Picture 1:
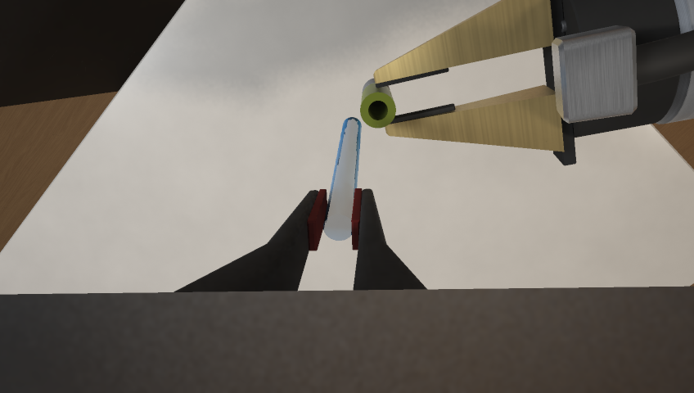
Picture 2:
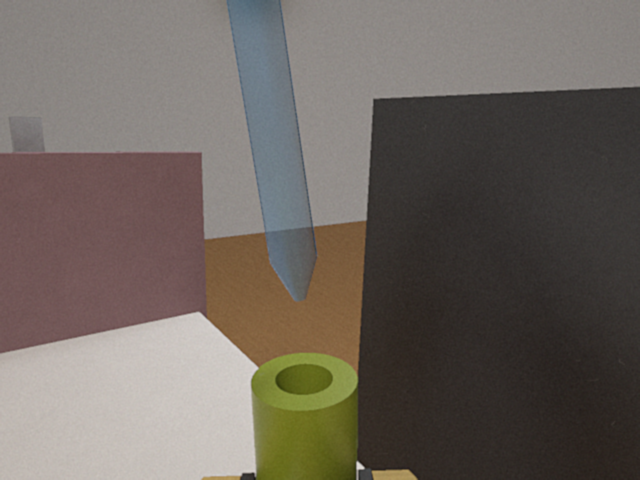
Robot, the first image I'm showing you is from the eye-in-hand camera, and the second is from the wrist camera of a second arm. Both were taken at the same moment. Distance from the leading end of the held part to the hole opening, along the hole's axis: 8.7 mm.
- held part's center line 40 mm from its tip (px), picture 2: (263, 67)
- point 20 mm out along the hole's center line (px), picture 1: (378, 117)
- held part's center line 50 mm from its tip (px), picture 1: (347, 163)
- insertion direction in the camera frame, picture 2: [0.02, 0.97, 0.24]
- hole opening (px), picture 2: (304, 378)
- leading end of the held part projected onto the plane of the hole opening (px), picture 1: (353, 117)
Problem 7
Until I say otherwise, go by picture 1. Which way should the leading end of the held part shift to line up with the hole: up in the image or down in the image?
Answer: up
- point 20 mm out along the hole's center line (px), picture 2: (300, 257)
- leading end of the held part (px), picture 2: (300, 299)
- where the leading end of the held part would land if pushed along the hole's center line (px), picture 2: (301, 343)
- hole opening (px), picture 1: (378, 110)
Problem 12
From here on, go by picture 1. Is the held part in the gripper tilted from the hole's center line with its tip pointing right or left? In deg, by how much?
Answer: 0°
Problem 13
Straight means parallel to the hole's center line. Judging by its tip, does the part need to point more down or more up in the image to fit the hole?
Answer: down
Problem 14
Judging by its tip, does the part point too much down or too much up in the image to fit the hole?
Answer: up
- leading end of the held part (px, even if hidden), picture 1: (352, 121)
